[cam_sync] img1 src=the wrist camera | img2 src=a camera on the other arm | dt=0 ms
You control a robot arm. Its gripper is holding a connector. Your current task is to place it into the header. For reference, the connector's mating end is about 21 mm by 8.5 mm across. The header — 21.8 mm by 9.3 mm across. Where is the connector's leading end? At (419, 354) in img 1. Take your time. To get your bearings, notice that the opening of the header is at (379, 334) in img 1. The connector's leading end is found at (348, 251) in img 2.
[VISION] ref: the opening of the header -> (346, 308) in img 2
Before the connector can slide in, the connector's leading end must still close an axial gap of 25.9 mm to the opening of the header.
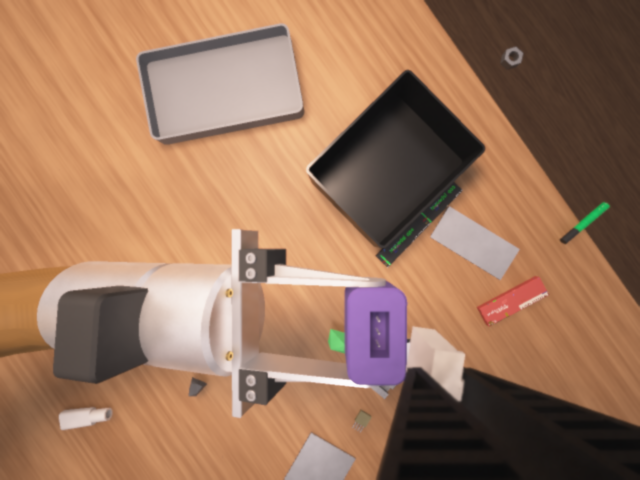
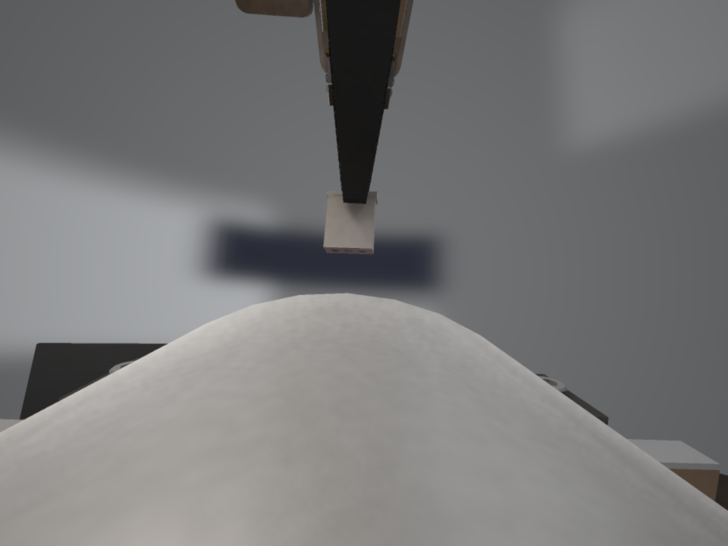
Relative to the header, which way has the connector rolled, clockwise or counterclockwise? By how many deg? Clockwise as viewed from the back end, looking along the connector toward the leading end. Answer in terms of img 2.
8 degrees clockwise

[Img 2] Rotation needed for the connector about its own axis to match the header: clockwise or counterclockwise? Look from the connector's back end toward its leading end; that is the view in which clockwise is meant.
counterclockwise

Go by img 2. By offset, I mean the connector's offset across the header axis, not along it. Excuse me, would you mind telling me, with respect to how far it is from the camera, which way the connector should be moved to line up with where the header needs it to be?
Nearer the camera

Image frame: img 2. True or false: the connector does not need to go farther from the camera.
True

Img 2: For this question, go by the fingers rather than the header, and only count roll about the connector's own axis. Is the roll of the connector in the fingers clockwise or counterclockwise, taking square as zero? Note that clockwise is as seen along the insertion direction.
clockwise
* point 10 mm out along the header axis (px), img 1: (383, 341)
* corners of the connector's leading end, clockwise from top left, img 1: (412, 326), (434, 329), (426, 383), (404, 379)
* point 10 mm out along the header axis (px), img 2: (347, 282)
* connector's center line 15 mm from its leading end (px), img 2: (351, 218)
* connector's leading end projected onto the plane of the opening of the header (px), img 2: (345, 310)
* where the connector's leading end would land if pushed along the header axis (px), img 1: (403, 334)
